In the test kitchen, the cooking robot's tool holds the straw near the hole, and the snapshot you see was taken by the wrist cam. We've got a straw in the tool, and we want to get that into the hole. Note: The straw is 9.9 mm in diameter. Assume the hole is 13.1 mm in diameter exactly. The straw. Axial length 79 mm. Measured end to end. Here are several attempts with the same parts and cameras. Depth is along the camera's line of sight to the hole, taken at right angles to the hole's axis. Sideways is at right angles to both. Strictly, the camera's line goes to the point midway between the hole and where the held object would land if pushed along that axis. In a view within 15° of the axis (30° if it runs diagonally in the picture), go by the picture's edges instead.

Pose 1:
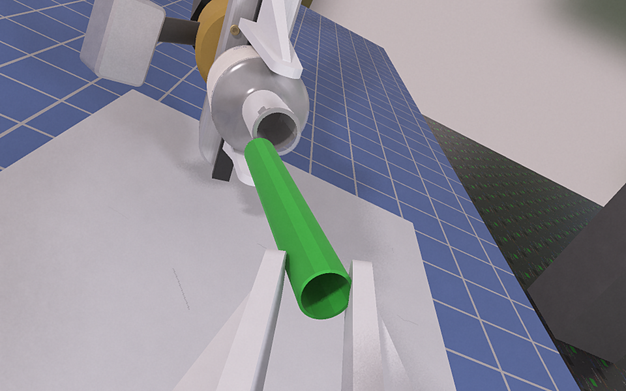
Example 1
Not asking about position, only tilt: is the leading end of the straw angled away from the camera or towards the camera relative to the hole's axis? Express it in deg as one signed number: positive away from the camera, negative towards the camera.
0
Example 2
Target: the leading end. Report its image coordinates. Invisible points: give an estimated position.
(259, 152)
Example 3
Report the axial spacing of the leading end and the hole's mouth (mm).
1.9 mm

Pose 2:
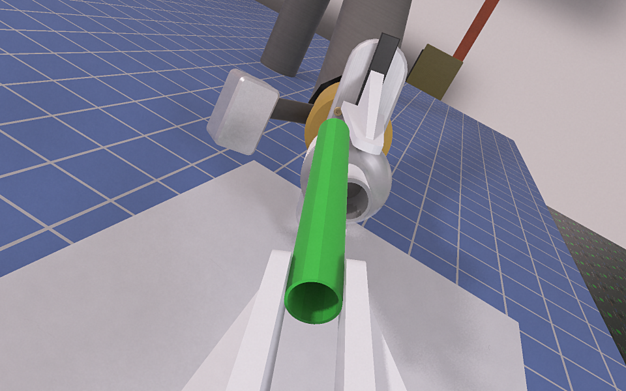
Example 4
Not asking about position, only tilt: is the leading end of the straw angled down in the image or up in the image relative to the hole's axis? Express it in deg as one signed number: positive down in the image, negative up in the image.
-15
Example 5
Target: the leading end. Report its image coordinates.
(333, 133)
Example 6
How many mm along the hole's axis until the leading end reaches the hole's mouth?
Can't tell exactly from nearly end-on: probably 0 to 16 mm. A look from the side would help.
